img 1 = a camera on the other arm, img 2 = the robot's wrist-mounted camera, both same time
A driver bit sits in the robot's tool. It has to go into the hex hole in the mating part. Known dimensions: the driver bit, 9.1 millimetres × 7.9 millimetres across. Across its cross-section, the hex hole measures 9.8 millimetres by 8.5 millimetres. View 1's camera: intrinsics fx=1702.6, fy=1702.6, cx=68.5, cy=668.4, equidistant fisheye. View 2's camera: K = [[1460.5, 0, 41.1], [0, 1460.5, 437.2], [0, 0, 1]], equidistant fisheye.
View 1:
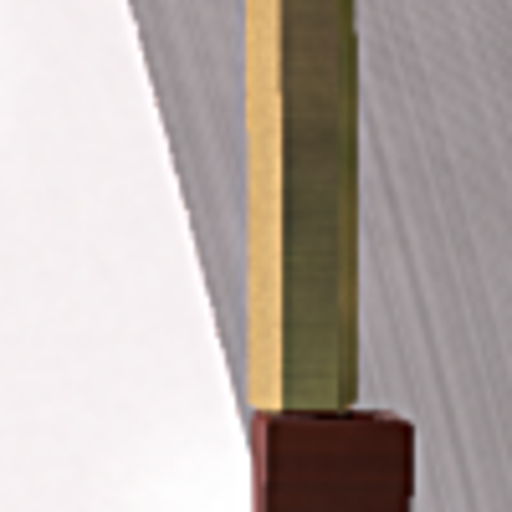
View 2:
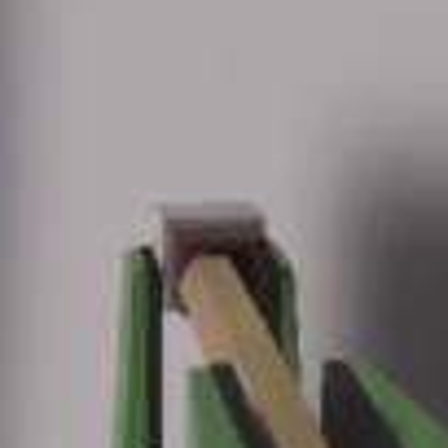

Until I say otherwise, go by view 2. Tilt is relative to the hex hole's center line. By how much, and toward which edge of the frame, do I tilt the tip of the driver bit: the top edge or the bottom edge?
4° toward the bottom edge
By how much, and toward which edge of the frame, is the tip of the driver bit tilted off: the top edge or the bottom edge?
4° toward the top edge
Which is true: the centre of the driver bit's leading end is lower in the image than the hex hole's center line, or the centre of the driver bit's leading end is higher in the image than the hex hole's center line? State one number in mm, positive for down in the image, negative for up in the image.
1
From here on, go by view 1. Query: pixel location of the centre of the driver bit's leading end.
(303, 409)
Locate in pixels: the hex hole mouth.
(331, 413)
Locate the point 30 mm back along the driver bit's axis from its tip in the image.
(301, 48)
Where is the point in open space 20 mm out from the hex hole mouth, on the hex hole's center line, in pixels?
(335, 176)
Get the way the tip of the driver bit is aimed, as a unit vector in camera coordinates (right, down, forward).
[0.02, 0.95, 0.31]
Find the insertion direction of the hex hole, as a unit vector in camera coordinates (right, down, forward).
[0.00, 0.97, 0.24]
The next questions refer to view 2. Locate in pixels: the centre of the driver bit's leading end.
(210, 283)
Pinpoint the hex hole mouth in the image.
(227, 278)
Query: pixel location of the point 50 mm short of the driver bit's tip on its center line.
(262, 399)
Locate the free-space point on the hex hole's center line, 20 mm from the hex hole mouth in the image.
(250, 306)
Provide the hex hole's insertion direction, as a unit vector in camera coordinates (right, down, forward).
[-0.02, -0.28, 0.96]
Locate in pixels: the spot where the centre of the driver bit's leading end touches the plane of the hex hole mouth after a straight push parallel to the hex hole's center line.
(210, 283)
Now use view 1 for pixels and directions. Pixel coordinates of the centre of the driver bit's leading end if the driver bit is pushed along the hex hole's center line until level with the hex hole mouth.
(303, 414)
